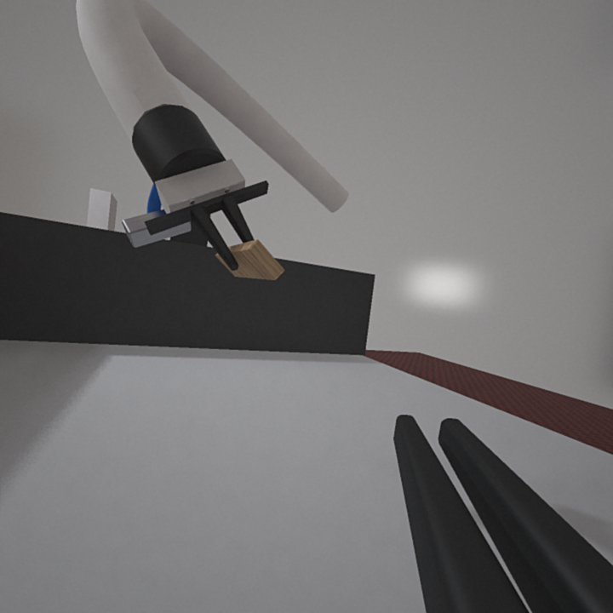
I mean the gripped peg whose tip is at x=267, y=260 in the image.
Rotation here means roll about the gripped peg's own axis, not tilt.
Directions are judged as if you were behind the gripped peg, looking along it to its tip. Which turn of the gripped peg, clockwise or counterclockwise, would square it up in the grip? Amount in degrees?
counterclockwise, 20 degrees

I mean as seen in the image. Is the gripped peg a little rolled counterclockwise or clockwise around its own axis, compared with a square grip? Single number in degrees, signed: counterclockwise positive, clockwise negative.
20

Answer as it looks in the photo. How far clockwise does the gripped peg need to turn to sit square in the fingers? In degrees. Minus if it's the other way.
20

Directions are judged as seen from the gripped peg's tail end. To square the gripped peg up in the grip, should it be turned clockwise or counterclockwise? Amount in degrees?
counterclockwise, 20 degrees
